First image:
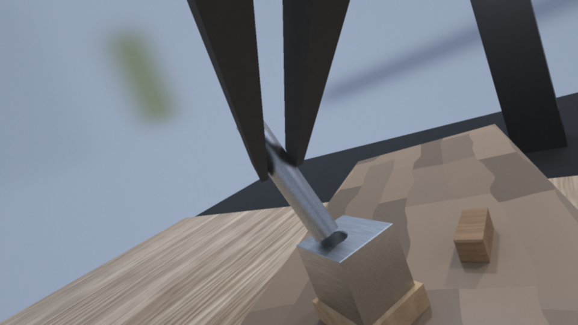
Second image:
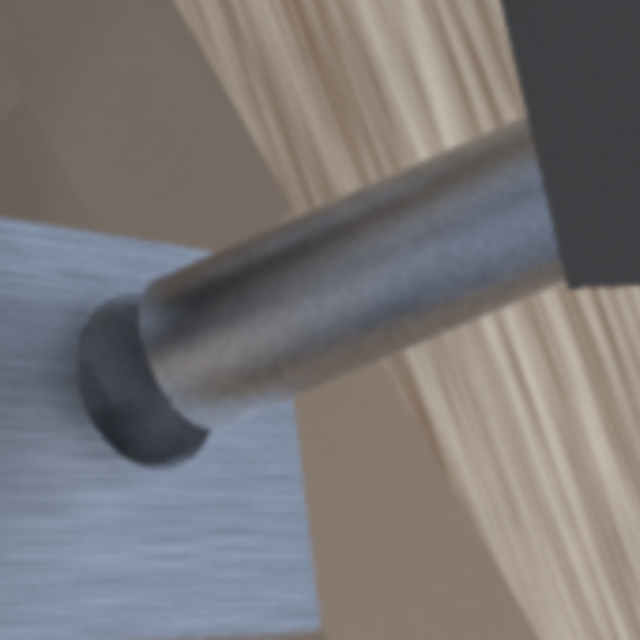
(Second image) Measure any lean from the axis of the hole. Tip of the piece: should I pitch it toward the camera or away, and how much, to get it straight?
Away, 16°
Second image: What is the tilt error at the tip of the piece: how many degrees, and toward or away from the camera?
16° toward the camera
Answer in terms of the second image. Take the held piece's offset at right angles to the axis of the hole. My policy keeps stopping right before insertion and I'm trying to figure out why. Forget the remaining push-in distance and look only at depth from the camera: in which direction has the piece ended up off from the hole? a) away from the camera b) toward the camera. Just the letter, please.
a
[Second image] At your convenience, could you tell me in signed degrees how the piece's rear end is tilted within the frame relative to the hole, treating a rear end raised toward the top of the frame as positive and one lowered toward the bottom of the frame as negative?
+3°
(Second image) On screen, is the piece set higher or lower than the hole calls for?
higher
